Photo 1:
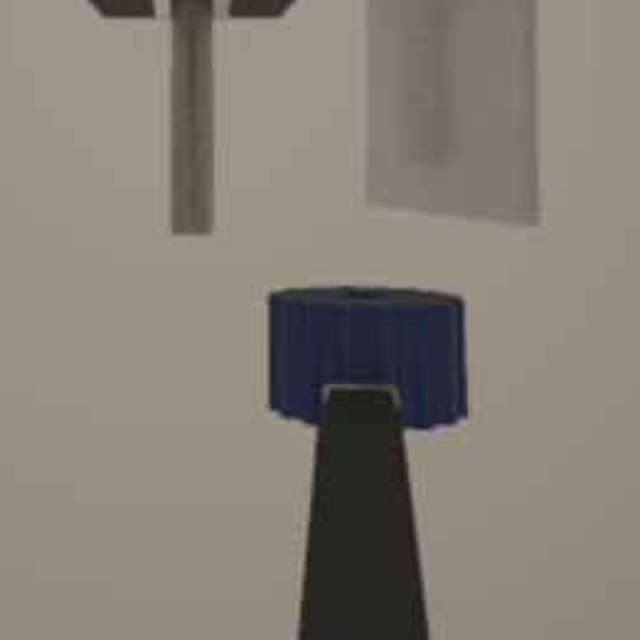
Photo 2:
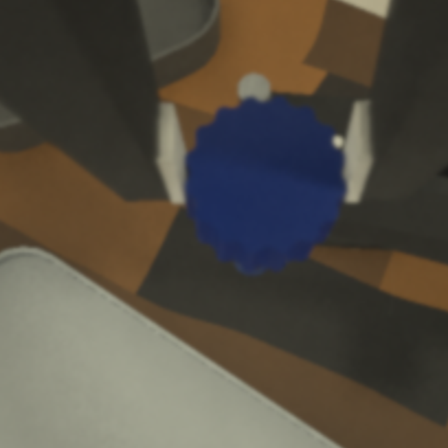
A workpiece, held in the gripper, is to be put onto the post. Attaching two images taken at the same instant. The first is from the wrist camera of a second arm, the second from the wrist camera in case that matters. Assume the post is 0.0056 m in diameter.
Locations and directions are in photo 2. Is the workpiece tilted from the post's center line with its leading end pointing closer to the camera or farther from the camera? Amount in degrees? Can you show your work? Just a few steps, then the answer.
If it were straight, the workpiece would be seen about 16° from end-on
It's seen about 16° from end-on
Its tail end leans 16 - 16 = 0°
So: 0°

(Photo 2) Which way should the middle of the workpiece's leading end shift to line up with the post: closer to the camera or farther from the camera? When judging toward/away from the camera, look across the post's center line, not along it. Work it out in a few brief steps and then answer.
Photo 2: leading end at (261, 198), post at (254, 88)
Photo 1: leading end at (364, 295), post at (192, 233)
Let g be the gap along the axis, d the offset away from photo 2's camera, and s the offset to the right in photo 2
s ≈ 1.7 mm
In photo 2 it looks -17.1 mm out along the axis: 0.39 g + 0.92 d - 0.01 s = -17.1
In photo 1 it looks 7.5 mm out along the axis: 1.0 g - 0.01 d + 0.09 s = 7.5
Solving: g = 7.1 mm, d = -21.6 mm
So: farther

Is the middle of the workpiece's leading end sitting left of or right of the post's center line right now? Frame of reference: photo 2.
right
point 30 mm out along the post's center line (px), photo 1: (192, 478)
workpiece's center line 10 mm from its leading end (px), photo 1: (366, 380)
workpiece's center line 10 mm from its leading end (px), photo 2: (265, 179)
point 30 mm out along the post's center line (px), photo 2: (255, 3)
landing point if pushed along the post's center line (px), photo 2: (260, 210)
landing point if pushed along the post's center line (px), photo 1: (363, 236)
